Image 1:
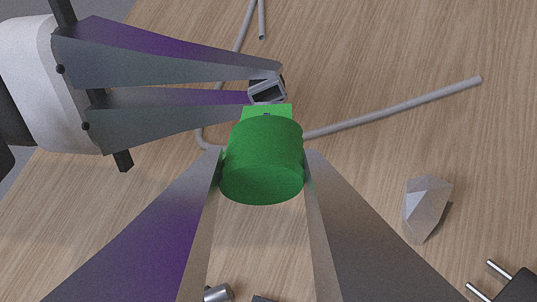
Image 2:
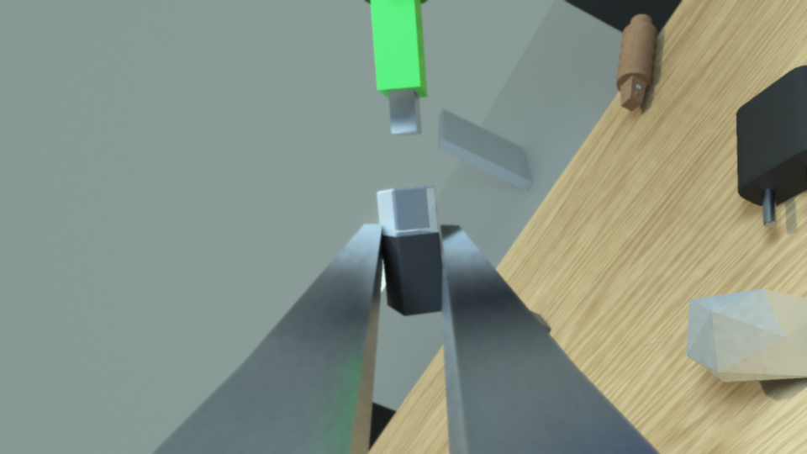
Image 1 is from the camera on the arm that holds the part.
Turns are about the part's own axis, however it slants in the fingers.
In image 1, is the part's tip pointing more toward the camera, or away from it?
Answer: away
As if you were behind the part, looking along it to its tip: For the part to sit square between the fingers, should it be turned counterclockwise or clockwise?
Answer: clockwise
